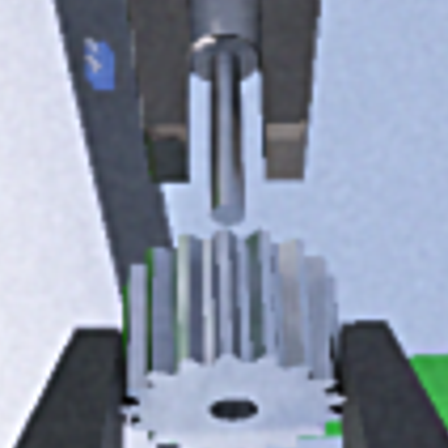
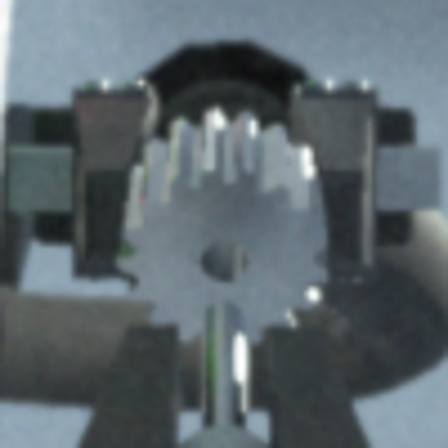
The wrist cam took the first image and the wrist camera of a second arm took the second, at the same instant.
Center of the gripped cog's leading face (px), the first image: x=229, y=289
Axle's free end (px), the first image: x=227, y=215
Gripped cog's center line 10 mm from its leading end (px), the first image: x=231, y=348
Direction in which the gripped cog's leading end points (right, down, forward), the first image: [-0.03, -0.81, 0.58]
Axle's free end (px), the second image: x=223, y=317
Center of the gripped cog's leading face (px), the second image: x=224, y=262
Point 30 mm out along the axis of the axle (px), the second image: x=223, y=212
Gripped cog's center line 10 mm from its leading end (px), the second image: x=224, y=228
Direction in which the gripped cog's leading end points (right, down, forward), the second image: [-0.01, 0.50, -0.87]
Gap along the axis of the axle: 12.1 mm
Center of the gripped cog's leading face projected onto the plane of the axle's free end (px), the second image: x=224, y=307
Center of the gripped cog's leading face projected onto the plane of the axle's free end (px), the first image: x=228, y=221
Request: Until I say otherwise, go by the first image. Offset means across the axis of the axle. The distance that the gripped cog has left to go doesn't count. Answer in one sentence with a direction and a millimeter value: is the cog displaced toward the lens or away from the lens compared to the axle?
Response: It is displaced 1.6 mm away from the lens.
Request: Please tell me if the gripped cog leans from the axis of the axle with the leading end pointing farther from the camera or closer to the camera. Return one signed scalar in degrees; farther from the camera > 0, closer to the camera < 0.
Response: -0.2
